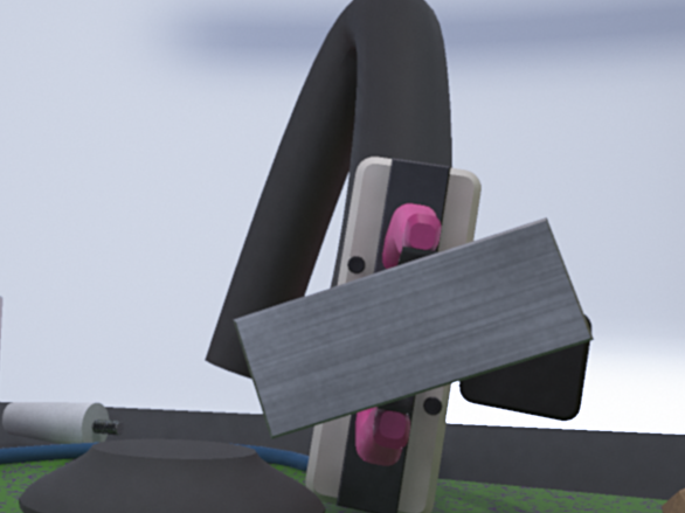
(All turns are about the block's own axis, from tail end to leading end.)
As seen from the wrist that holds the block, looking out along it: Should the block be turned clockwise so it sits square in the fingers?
no

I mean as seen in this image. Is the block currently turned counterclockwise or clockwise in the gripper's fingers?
counterclockwise
